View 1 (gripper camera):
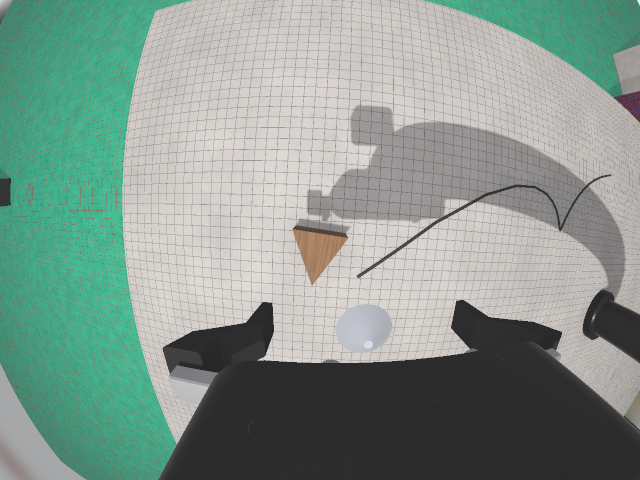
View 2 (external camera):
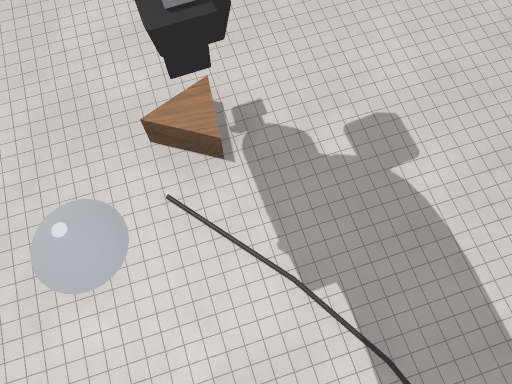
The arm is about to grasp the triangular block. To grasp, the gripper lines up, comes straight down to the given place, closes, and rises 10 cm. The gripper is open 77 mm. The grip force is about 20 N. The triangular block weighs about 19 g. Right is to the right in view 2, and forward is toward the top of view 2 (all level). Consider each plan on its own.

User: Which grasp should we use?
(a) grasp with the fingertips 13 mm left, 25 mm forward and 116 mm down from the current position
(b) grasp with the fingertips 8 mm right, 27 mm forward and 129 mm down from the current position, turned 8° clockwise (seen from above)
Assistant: (b)
